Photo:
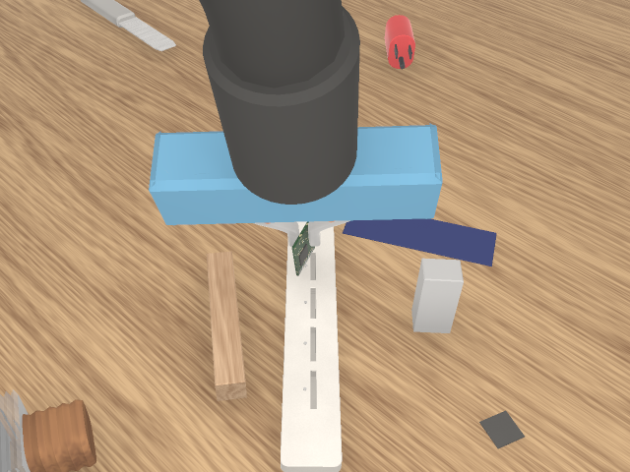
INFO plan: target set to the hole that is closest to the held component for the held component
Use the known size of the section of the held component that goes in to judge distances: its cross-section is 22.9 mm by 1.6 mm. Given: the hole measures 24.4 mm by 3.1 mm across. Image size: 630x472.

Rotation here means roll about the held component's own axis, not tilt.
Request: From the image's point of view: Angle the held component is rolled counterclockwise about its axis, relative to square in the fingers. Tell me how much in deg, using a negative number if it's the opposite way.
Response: -28
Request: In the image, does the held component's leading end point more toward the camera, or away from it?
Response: away
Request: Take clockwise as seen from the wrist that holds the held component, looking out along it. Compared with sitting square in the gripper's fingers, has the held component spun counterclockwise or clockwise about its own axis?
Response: clockwise
